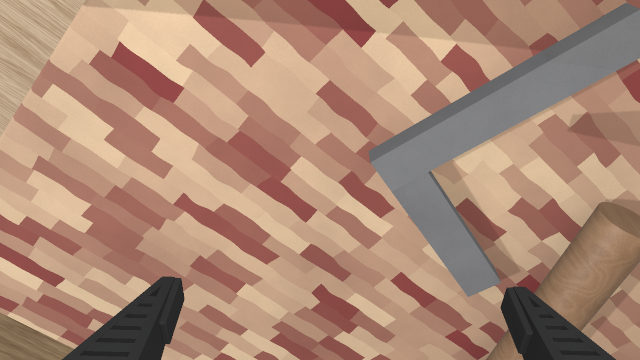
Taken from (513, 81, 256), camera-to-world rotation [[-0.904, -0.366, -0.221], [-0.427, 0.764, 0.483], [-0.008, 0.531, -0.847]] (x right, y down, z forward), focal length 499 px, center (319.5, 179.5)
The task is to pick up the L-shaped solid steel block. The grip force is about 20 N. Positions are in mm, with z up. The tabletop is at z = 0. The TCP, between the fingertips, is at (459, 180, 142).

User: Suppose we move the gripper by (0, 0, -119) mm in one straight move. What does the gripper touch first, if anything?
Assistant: Nothing

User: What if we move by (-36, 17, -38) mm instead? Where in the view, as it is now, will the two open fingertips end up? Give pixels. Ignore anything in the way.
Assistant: (279, 275) and (522, 282)

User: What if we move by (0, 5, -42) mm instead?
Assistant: (205, 220) and (462, 227)
